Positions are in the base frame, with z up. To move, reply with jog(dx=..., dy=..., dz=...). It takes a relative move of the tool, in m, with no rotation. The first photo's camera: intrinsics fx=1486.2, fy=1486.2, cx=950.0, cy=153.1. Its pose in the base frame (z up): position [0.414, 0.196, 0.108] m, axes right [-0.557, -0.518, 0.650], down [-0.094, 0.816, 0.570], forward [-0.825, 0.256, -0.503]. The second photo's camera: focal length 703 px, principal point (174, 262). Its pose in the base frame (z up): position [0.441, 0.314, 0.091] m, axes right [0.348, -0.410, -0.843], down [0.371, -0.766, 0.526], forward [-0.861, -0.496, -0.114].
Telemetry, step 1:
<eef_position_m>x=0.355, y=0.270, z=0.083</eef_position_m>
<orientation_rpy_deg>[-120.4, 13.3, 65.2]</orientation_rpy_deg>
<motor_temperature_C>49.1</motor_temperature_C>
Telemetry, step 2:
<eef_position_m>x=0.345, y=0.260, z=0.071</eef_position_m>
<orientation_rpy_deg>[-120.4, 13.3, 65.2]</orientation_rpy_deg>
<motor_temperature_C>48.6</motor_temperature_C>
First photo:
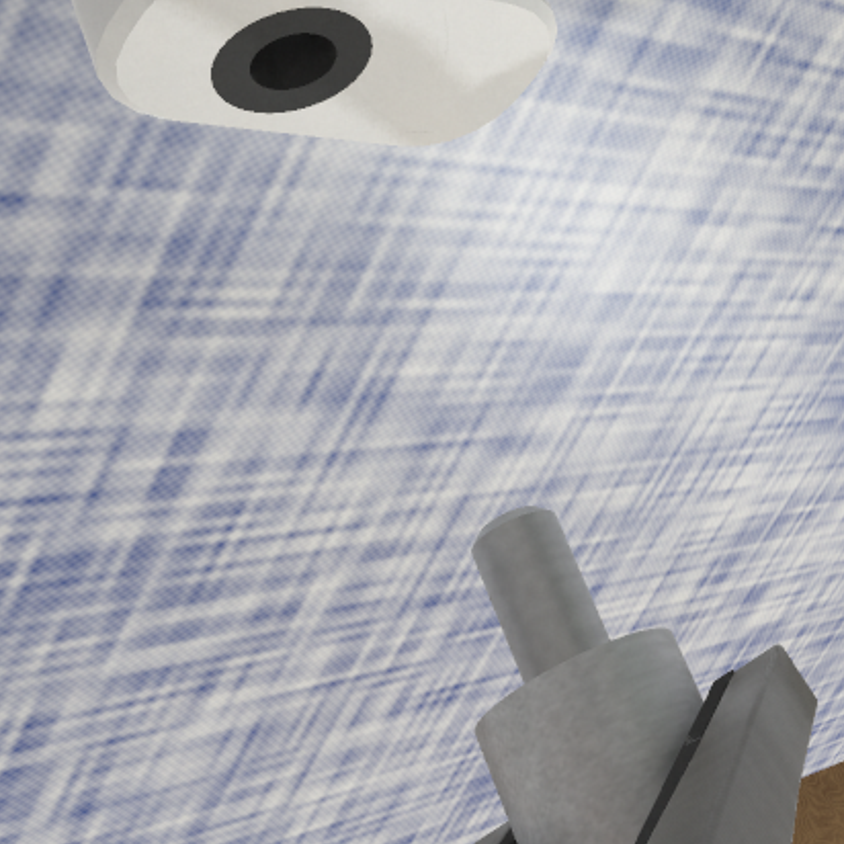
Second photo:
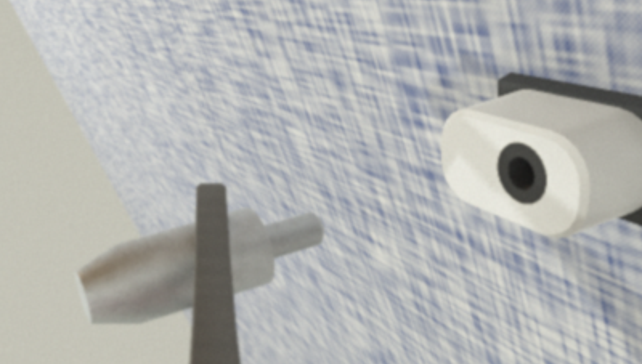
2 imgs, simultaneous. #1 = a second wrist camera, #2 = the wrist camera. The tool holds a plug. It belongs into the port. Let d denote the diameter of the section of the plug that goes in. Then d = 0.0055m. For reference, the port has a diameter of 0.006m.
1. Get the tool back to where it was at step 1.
jog(dx=0.010, dy=0.010, dz=0.012)

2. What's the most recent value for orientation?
[-120.4, 13.3, 65.2]

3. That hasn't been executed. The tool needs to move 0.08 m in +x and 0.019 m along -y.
jog(dx=0.080, dy=-0.019, dz=0.000)
